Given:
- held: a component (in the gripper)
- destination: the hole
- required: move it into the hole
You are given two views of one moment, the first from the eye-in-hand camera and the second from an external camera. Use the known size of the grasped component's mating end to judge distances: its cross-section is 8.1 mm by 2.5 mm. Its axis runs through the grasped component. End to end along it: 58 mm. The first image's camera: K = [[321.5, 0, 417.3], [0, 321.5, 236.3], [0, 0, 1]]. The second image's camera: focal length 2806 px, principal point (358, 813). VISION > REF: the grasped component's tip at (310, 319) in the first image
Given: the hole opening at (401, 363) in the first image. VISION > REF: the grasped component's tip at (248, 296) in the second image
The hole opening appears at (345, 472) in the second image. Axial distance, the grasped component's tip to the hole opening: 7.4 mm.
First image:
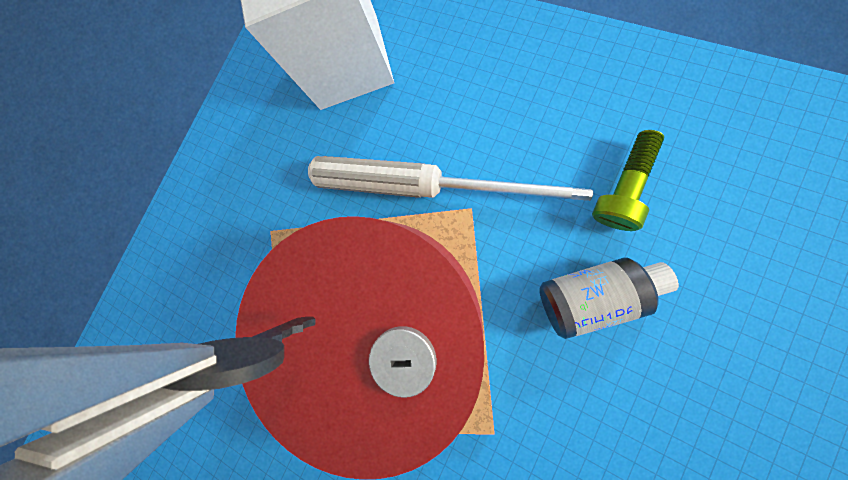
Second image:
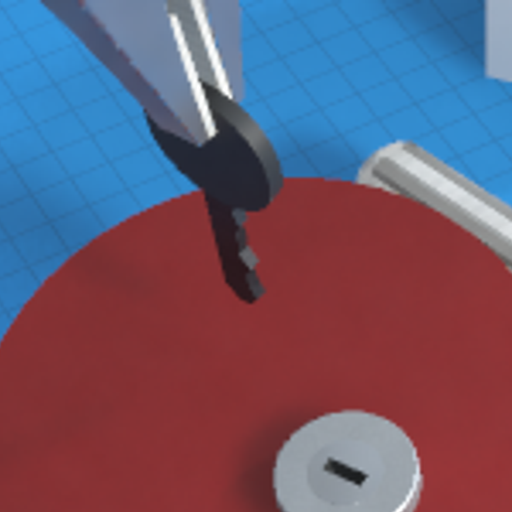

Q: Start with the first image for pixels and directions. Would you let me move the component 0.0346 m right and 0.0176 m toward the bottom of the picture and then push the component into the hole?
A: No. Roll the component 6° counterclockwise, as seen from its rear end. Then make that move, and slide it straight in.
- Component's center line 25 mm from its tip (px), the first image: (270, 338)
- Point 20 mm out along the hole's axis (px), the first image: (387, 386)
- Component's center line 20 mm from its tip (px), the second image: (233, 229)
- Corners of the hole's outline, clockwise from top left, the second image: (329, 457), (368, 475), (360, 486), (321, 469)
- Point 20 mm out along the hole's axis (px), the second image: (330, 411)
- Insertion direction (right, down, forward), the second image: [0.12, 0.43, 0.90]
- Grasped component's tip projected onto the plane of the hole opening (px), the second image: (254, 319)
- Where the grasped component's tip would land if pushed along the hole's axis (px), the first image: (319, 315)
